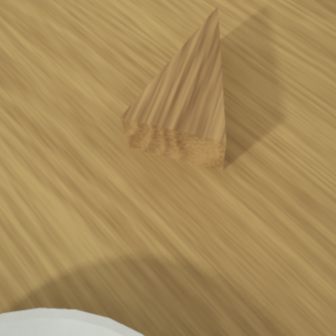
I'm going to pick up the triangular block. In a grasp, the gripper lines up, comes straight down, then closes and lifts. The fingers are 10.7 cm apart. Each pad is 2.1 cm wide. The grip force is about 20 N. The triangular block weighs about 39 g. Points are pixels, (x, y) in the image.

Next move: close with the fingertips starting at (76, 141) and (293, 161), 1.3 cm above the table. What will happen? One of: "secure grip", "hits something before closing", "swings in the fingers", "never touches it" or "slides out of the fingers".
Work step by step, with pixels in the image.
Way in: clear.
The fingers overlap it by 1.7 cm from their tips.
Width at the pads: 4.9 cm
Once gripped, the pads press on it head-on.
Weight: about 39 g
Center of mass: (190, 99), 2.7 cm horizontally from the middle of where it's gripped
The pads can hold that.
Answer: secure grip
